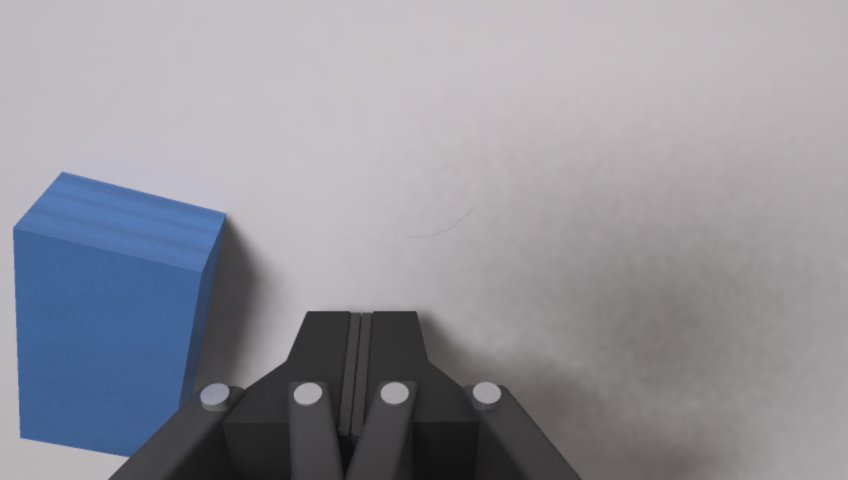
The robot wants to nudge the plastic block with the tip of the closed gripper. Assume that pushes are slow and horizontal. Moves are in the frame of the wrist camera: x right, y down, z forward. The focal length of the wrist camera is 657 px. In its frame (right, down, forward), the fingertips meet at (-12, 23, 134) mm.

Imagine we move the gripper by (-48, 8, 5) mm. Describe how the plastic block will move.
It slides, and turns clockwise by about 40° (seen from above).

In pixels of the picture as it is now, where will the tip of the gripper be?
(139, 386)

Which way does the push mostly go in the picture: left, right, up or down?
left

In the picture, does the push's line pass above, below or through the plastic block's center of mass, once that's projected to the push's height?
Below it

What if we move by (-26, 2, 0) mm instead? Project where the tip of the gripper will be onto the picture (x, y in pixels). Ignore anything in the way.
(235, 358)
